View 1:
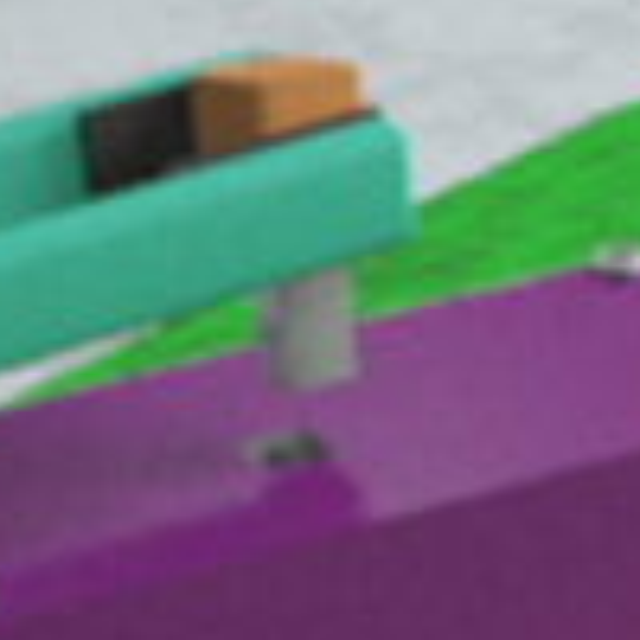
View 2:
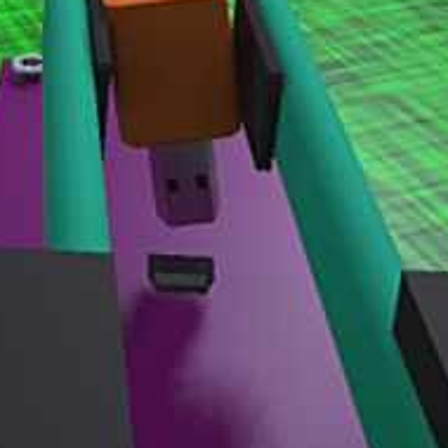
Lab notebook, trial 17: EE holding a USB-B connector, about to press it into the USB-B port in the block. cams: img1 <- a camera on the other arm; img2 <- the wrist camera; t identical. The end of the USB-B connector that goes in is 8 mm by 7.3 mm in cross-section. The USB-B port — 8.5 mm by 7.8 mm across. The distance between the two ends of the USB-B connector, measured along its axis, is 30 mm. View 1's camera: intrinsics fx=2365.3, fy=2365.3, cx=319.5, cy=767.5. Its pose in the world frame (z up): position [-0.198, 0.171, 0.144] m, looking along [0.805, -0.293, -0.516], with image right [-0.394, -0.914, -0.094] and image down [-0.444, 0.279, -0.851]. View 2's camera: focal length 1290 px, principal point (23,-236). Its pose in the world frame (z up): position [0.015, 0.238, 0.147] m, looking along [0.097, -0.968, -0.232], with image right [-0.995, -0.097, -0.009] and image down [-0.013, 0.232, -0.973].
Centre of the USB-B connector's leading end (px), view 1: (304,379)
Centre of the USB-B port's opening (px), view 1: (285,449)
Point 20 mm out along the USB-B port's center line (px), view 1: (264,258)
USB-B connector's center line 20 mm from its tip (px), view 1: (284,176)
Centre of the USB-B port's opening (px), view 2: (180,273)
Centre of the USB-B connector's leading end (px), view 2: (188,211)
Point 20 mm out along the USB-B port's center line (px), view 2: (184,128)
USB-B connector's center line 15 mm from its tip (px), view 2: (175,99)
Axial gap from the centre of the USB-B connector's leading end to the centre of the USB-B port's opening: 7.2 mm
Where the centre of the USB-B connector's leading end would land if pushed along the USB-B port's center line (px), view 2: (187,262)
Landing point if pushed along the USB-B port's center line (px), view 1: (311,446)
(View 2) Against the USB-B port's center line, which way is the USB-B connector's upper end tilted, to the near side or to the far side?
Far side
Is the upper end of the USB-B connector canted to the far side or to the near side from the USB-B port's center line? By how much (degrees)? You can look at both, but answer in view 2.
Far side, 3 degrees
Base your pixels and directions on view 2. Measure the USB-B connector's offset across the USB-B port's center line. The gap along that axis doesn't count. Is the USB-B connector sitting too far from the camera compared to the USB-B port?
Yes
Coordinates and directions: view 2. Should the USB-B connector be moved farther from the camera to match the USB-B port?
No
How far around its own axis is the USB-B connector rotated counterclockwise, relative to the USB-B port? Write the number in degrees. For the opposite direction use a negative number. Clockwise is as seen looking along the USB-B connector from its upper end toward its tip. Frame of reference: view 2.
5
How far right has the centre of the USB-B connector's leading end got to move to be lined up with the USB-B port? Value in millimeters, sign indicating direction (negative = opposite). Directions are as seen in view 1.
-2.6
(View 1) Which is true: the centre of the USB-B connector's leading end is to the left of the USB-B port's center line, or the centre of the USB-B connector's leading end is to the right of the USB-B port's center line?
Right
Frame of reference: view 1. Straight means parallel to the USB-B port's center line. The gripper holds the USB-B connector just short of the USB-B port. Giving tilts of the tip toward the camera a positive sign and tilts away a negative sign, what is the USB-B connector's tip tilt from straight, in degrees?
+8°
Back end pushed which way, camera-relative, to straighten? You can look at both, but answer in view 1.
Toward the camera.
